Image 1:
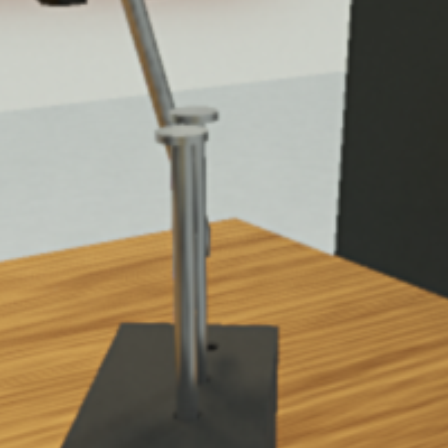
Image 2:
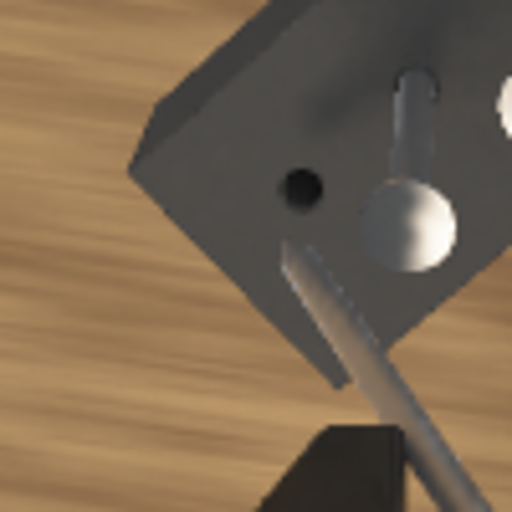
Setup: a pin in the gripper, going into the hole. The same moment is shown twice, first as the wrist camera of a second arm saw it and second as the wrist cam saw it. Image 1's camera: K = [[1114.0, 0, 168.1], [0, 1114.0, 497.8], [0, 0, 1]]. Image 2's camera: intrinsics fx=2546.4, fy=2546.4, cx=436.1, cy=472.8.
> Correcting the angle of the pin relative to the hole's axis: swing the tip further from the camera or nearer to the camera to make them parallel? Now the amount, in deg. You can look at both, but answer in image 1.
9 degrees nearer
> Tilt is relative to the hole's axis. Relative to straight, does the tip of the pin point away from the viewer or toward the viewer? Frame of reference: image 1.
away
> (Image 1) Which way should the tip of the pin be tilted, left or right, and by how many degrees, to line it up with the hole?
Left, 15 degrees
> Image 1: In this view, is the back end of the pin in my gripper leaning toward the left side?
Yes
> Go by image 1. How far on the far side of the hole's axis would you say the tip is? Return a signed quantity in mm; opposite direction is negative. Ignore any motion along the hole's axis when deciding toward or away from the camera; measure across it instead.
0.3
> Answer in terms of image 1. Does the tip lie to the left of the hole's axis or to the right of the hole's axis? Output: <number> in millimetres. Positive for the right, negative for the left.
0.4
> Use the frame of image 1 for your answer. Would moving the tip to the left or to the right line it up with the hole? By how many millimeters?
0.4 mm left
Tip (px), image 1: (208, 256)
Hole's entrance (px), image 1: (206, 346)
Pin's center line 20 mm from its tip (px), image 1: (167, 118)
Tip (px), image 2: (285, 240)
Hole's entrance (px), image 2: (302, 189)
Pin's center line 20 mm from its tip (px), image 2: (356, 347)
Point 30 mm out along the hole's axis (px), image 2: (276, 320)
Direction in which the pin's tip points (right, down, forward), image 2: [-0.28, -0.43, 0.86]
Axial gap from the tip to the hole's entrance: 13.0 mm
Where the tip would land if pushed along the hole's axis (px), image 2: (296, 188)
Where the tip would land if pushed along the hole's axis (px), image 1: (209, 345)
